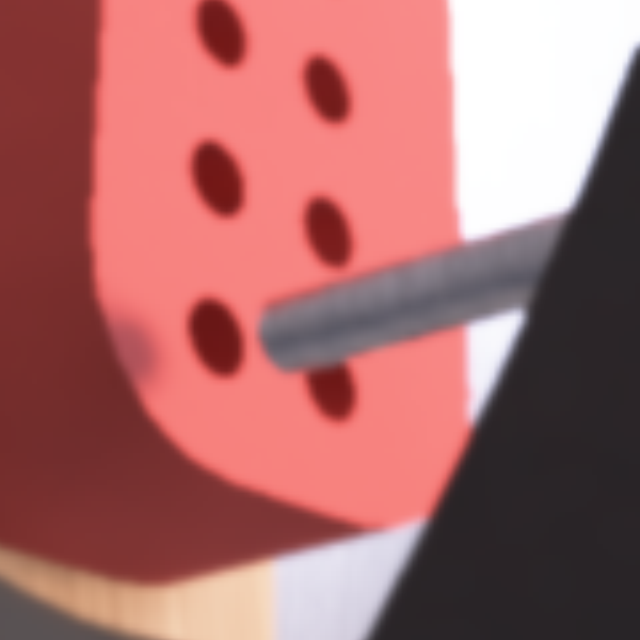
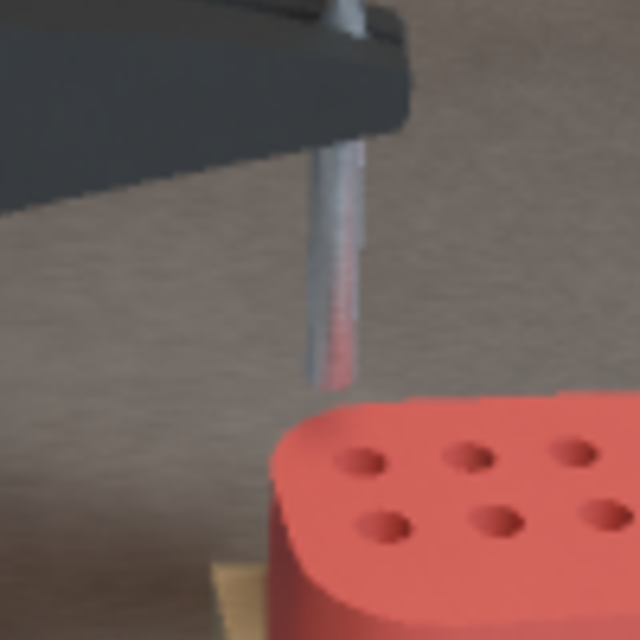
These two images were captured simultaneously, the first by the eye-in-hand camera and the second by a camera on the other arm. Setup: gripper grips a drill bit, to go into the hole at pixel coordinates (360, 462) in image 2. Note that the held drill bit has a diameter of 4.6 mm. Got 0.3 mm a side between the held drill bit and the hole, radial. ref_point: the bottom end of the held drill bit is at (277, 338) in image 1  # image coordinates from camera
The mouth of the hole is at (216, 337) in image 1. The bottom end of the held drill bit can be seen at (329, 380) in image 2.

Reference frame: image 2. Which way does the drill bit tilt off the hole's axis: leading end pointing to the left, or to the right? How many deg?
Right, 1 deg
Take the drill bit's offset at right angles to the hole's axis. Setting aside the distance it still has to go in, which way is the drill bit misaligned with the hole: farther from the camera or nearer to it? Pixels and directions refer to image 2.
Farther
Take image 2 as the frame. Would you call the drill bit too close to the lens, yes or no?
No
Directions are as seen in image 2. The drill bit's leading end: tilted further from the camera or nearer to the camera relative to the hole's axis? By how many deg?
Further, 2 deg
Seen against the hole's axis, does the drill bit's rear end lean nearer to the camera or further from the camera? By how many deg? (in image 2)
Nearer, 2 deg
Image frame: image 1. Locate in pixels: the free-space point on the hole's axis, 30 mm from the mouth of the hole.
(634, 195)
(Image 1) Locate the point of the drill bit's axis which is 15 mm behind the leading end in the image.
(493, 274)
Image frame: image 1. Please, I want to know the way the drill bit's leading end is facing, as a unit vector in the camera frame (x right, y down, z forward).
[-0.87, 0.31, 0.40]
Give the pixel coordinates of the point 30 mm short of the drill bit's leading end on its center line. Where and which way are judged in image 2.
(339, 81)
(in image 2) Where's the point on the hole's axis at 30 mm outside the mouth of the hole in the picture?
(379, 169)
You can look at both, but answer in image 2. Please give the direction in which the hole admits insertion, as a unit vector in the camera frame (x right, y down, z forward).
[0.05, 0.78, 0.62]
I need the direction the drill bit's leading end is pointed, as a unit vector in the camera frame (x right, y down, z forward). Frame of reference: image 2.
[0.06, 0.77, 0.64]
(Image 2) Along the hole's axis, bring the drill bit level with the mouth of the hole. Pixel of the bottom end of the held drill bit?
(325, 447)
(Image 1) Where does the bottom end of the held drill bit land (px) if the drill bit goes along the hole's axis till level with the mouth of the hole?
(183, 369)
